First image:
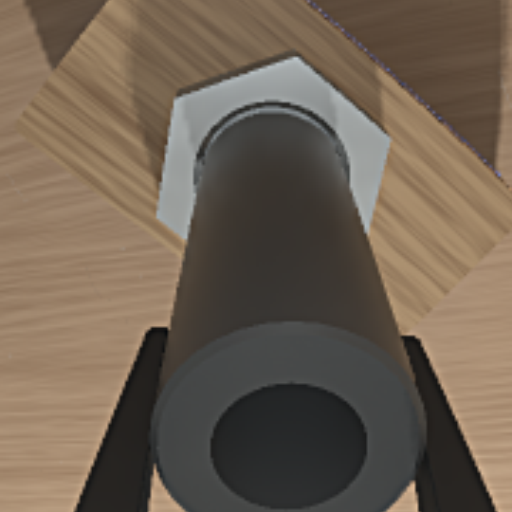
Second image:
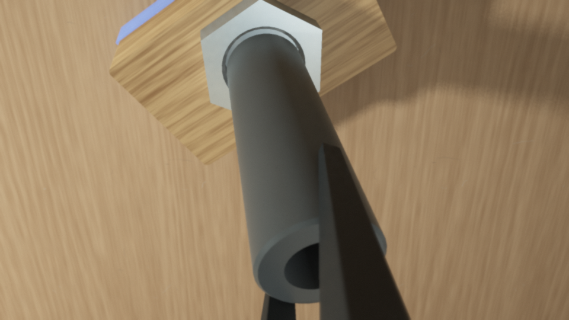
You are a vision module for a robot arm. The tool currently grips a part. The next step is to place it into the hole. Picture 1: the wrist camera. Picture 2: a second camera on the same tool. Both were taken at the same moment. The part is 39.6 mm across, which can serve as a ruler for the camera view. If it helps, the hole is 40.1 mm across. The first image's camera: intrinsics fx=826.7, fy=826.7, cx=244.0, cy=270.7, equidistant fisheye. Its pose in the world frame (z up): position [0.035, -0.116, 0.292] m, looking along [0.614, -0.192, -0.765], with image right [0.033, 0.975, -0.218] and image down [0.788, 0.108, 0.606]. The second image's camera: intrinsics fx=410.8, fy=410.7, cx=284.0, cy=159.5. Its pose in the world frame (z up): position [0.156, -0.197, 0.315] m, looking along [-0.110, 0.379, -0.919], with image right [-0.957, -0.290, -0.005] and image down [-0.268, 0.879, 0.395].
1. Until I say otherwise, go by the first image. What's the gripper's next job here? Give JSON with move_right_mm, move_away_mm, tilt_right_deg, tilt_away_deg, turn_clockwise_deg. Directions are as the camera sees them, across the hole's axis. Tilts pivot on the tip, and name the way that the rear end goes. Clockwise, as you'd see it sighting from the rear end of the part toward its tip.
{"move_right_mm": 0.0, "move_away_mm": 0.0, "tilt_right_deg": 0, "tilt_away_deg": 0, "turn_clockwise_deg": 0}
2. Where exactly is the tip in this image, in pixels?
[272, 181]
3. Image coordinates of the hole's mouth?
[272, 178]
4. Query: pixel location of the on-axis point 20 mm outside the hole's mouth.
[273, 201]
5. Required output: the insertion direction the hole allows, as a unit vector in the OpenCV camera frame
[0.01, -0.40, 0.91]
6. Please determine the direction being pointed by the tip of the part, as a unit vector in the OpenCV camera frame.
[0.01, -0.40, 0.91]
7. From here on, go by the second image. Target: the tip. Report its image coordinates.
[265, 70]
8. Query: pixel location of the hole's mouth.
[264, 67]
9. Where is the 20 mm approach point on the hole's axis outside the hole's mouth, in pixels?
[269, 86]
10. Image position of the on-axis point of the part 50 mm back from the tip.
[280, 124]
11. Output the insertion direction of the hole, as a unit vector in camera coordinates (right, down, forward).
[-0.17, -0.62, 0.76]
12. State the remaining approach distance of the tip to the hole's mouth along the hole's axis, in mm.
3 mm
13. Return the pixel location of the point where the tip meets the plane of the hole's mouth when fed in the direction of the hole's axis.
[264, 67]
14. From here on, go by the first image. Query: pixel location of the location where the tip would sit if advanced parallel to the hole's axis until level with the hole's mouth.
[272, 178]
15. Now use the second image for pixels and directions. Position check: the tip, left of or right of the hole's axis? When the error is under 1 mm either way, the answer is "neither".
neither
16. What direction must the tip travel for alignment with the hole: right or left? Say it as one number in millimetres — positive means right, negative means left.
0
